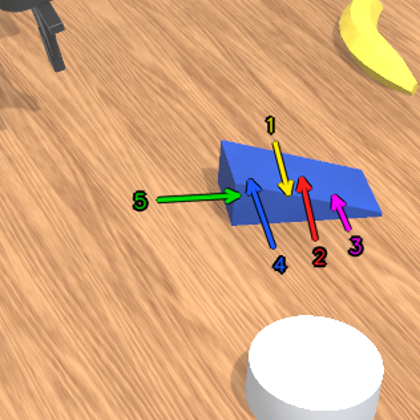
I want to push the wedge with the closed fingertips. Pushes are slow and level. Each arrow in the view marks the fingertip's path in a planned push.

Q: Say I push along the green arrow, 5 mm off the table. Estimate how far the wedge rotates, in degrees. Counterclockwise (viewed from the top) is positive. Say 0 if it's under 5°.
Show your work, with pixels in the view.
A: The push goes from [158, 199] to [237, 195].
In the view, it goes mostly right.
The center of mass is at [279, 186]. Projected to the push's height, it's at [278, 193].
The push's line passes through the center of mass.
Pushing right, through the center of mass, slides it with almost no turn.
Answer: 0
